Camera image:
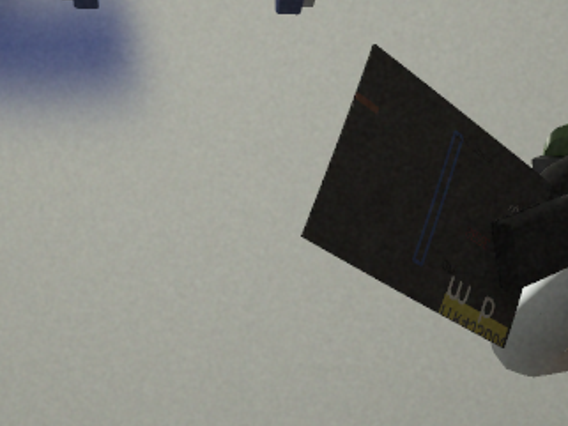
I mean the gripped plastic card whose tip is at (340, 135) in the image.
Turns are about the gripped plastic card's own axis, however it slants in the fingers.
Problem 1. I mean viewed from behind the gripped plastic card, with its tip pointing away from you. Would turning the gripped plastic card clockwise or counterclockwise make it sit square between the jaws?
counterclockwise
